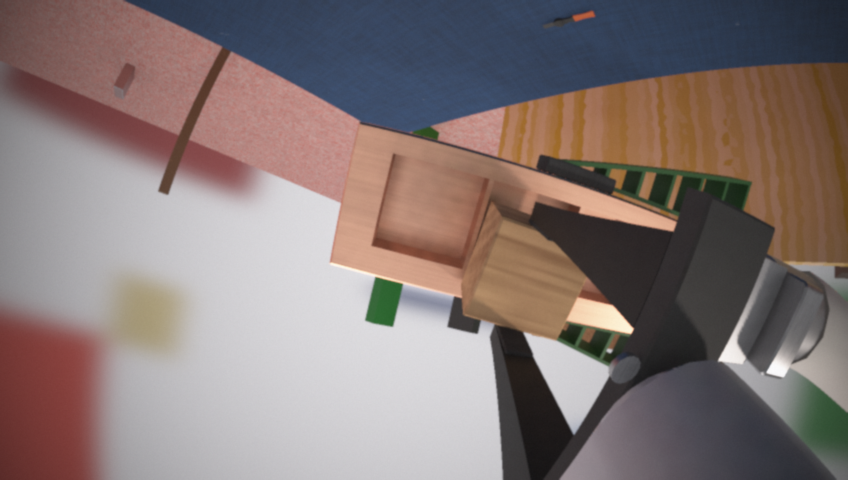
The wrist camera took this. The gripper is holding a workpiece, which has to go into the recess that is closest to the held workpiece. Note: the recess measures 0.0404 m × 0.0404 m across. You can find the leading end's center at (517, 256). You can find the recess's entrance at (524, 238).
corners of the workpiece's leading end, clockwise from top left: (492, 203), (570, 231), (538, 305), (463, 282)
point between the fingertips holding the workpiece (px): (524, 275)
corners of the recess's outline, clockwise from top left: (494, 180), (581, 207), (550, 290), (466, 270)
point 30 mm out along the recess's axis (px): (544, 262)
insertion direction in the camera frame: [0.03, -0.28, 0.96]
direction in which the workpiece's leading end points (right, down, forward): [0.06, -0.28, 0.96]
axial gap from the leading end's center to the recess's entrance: 1.9 mm
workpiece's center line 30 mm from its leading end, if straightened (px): (534, 284)
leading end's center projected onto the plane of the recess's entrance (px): (516, 255)

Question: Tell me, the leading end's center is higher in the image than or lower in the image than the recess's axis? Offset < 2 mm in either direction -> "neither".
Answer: lower

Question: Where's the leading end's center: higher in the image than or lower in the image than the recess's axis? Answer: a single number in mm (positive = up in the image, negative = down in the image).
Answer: -7.6

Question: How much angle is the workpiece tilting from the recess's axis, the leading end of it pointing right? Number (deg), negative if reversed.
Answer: 2

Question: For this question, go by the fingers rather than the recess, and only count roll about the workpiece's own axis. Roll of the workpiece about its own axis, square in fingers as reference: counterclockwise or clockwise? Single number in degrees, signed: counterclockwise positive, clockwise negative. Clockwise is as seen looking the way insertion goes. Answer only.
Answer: -4

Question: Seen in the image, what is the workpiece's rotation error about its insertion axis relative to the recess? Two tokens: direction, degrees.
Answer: clockwise 3

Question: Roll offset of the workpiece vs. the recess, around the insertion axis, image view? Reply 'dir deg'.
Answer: cw 3

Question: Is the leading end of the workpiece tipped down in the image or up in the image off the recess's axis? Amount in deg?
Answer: down, 1°

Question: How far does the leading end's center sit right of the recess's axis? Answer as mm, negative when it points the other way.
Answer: -3.1

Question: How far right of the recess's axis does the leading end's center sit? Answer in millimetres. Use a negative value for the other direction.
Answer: -3.1
